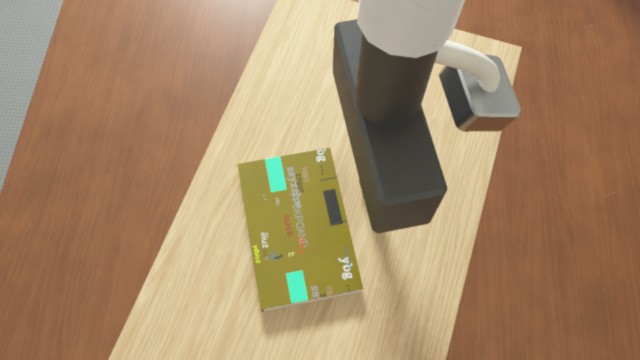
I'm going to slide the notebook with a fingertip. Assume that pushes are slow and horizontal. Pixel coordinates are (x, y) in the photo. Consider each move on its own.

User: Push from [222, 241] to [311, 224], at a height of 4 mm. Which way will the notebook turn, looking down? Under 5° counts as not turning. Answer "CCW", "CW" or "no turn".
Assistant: no turn

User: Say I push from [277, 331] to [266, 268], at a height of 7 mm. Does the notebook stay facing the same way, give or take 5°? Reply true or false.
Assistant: false

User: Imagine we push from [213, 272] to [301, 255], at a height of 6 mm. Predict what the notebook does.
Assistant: It slides, and turns counterclockwise by about 20° (seen from above).

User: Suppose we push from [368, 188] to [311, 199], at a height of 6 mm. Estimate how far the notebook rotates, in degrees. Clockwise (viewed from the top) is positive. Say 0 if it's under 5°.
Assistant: -12

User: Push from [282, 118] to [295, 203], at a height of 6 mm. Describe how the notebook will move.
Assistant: It slides along with almost no turn.

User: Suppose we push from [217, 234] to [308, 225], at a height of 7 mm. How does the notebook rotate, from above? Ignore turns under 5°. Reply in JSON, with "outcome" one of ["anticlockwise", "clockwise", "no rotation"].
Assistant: {"outcome": "no rotation"}

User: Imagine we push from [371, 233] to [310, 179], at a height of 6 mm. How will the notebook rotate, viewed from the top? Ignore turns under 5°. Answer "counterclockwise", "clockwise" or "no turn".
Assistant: counterclockwise

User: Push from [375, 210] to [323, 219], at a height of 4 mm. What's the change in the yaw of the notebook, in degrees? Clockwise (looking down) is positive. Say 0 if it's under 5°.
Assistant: 0

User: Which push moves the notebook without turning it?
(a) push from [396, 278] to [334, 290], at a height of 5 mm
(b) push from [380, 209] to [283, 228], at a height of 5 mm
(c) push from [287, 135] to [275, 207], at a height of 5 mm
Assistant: (b)

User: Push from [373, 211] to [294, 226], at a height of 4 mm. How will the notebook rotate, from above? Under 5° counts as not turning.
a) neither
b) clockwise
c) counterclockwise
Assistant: a
